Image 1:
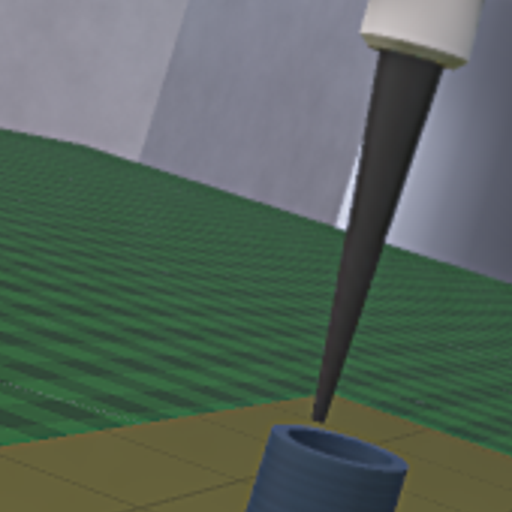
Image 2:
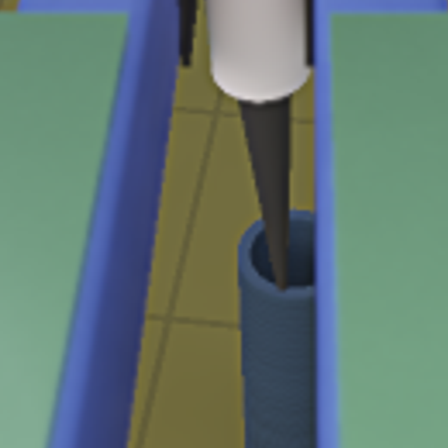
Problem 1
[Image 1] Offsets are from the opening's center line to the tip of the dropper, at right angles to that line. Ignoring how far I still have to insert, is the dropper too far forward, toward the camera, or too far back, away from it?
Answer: It's too far forward.
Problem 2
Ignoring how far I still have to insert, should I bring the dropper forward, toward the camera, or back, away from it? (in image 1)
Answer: I should bring it back.
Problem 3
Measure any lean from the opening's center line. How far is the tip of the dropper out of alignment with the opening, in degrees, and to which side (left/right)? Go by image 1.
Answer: 2.6 degrees, right
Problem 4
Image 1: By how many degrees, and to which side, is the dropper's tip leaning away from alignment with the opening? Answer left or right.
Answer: 2.6 degrees, right
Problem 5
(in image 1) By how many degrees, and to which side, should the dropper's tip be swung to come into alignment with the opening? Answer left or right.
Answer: 2.6 degrees, left
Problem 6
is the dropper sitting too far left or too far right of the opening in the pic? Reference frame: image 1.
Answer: too far left
